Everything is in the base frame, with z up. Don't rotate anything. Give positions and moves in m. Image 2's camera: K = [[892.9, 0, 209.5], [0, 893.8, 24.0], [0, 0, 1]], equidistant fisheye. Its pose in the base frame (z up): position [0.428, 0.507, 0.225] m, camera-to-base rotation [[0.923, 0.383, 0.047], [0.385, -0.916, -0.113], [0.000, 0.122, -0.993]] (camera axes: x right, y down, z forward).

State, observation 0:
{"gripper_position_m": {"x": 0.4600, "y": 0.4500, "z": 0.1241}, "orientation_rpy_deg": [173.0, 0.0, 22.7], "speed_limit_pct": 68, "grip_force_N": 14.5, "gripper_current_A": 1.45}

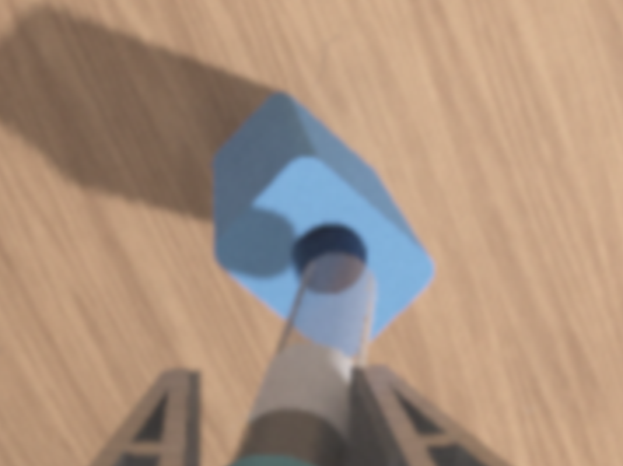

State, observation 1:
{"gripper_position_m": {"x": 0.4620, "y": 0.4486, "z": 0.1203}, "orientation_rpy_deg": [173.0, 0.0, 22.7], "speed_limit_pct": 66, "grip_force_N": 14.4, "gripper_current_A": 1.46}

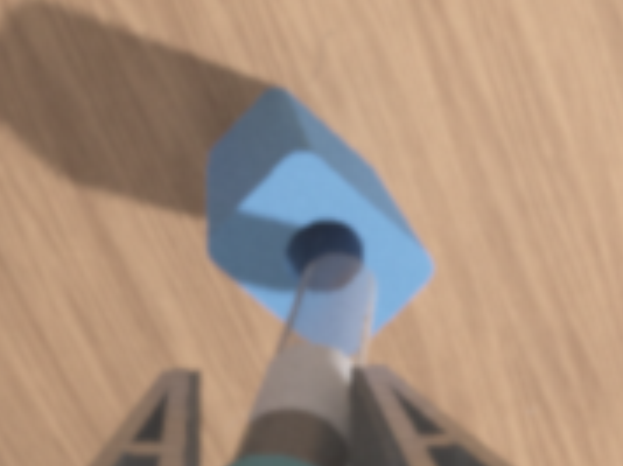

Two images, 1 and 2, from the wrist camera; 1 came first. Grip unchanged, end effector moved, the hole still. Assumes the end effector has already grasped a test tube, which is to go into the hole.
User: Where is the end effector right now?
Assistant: {"x": 0.4620, "y": 0.4486, "z": 0.1203}
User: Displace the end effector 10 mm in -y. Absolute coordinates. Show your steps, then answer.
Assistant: Now at {"x": 0.4620, "y": 0.4486, "z": 0.1203}
Move by {"x": 0.0000, "y": -0.0100, "z": 0.0000}
x: 0.4620 + 0.0000 = 0.4620
y: 0.4486 - 0.0100 = 0.4386
z: 0.1203 + 0.0000 = 0.1203
Final answer: {"x": 0.4620, "y": 0.4386, "z": 0.1203}
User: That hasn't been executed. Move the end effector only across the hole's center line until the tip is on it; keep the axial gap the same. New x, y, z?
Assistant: {"x": 0.4591, "y": 0.4508, "z": 0.1203}
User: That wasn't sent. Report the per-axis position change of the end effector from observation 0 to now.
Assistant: {"x": 0.0020, "y": -0.0014, "z": -0.0038}
